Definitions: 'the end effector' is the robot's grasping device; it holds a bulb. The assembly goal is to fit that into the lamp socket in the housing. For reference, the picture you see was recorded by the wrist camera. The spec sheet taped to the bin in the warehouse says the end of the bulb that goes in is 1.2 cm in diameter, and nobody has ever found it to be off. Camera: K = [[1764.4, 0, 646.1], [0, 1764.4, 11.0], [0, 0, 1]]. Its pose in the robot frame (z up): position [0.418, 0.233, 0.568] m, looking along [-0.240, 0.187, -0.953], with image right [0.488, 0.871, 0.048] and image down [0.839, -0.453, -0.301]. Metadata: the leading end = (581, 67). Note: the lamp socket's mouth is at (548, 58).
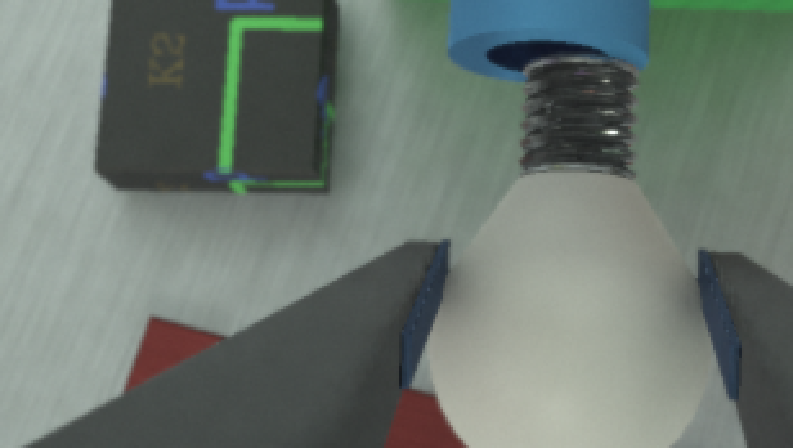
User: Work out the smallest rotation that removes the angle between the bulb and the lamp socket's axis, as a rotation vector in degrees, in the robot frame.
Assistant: [0, 0, 0]

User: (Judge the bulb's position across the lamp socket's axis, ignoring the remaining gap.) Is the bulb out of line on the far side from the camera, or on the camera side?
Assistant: On the far side from the camera, 2.4 mm.

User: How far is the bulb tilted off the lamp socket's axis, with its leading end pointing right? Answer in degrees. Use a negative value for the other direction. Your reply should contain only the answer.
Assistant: 0

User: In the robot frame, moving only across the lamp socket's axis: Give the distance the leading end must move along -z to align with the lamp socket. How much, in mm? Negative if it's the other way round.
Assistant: -2.4

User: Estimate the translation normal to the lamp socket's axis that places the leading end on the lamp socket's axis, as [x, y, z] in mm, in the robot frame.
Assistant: [-1.7, -2.9, 2.4]

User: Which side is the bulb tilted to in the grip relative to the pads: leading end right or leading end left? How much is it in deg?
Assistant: 0°

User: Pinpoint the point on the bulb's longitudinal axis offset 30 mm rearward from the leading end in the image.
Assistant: (569, 368)

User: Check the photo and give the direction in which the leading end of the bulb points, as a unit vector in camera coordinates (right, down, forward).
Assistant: [0.03, -0.95, 0.30]

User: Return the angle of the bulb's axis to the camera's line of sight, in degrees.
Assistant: 74°

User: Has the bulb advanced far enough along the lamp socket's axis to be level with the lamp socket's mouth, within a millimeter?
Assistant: Yes

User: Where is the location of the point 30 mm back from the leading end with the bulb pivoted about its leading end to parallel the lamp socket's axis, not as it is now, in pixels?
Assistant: (571, 368)

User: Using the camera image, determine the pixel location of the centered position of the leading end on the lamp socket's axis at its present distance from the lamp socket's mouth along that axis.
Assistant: (548, 59)

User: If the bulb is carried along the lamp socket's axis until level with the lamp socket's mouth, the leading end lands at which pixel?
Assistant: (581, 65)
